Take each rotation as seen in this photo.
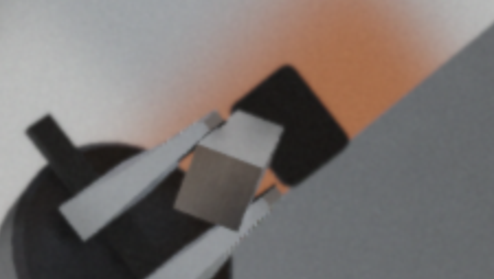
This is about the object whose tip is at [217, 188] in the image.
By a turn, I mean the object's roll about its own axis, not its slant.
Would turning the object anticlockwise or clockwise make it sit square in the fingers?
Clockwise
